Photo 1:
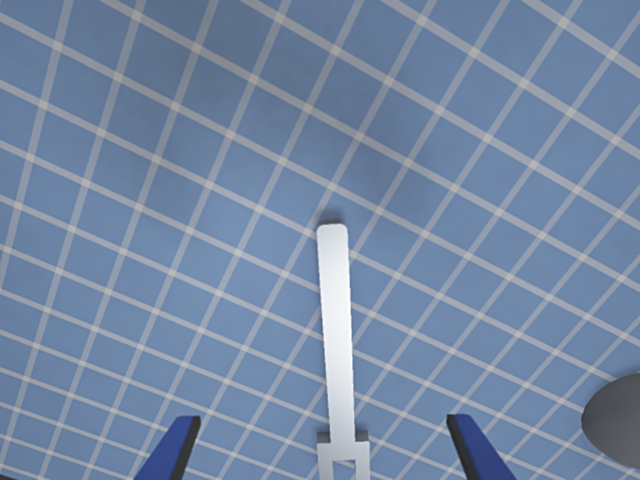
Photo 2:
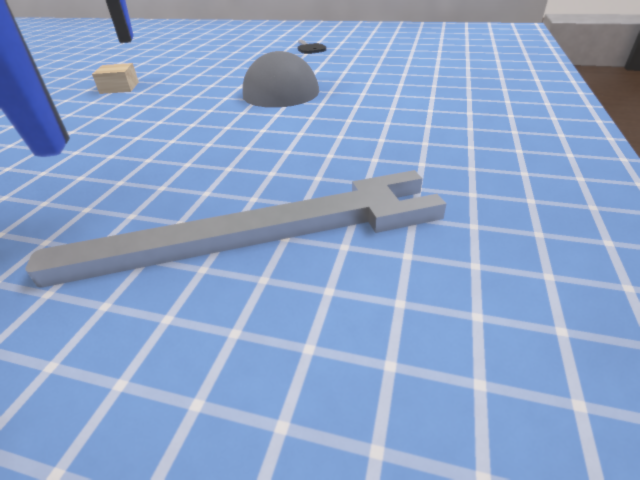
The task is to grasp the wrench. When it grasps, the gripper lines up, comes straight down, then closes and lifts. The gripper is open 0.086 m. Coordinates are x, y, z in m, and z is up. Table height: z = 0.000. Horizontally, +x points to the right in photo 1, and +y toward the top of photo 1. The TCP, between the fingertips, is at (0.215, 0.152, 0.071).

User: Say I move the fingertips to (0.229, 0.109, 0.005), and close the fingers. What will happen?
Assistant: It's held firmly, and lifts cleanly.

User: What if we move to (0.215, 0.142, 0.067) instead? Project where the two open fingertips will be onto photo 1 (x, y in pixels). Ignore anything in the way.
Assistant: (207, 431) and (439, 429)

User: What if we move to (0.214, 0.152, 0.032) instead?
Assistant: (222, 349) and (415, 348)

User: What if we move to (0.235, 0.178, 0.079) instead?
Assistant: (247, 374) and (527, 372)

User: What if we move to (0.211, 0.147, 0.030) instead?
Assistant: (219, 355) and (408, 353)

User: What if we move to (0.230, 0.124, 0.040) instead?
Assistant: (260, 410) and (451, 409)
